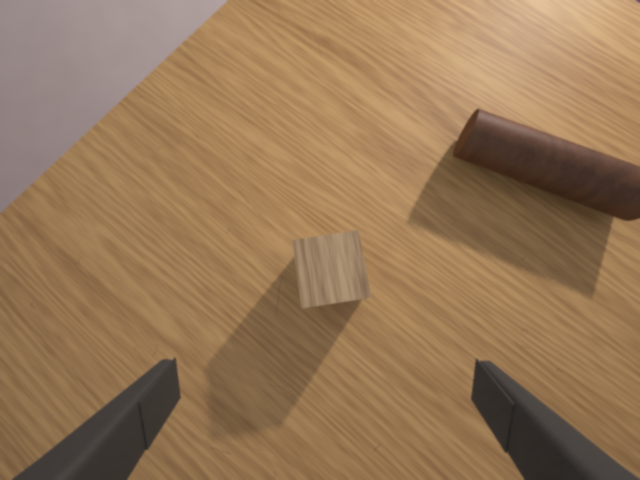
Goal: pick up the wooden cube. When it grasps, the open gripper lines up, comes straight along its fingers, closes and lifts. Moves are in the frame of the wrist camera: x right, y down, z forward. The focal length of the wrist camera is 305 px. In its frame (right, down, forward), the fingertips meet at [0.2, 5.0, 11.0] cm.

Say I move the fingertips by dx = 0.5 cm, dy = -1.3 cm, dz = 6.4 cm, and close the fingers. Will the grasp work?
No.

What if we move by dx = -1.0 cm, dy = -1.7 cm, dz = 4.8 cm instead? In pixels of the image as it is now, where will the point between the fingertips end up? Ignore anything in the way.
[304, 303]

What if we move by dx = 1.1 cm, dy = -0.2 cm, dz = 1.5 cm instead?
[350, 355]
